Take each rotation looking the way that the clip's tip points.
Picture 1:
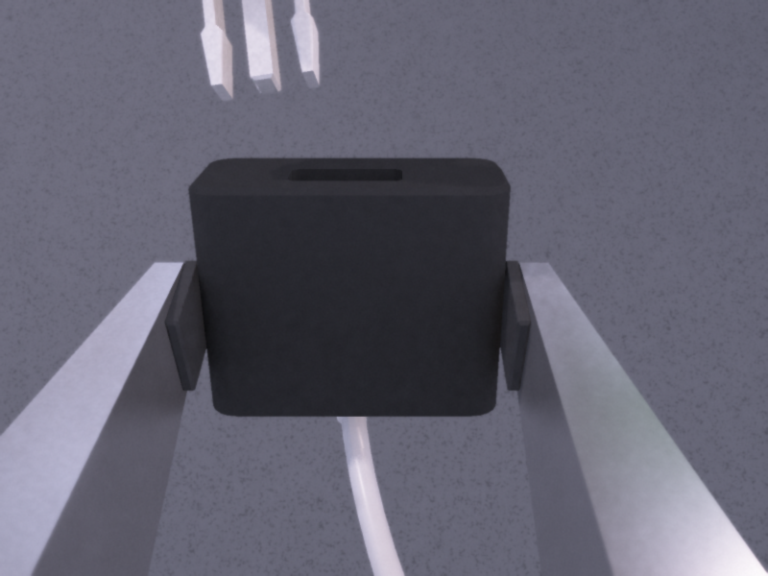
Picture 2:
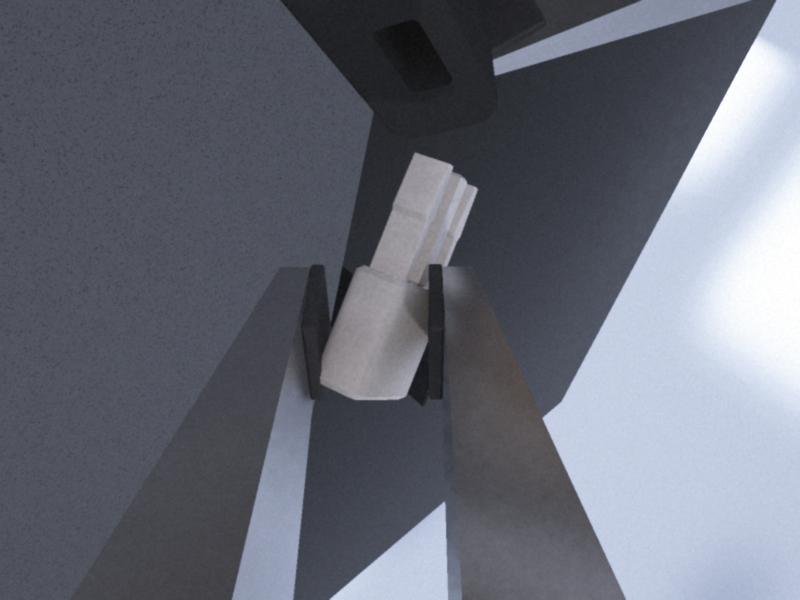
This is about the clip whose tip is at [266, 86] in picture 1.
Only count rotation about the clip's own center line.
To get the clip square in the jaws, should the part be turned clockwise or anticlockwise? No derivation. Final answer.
Clockwise
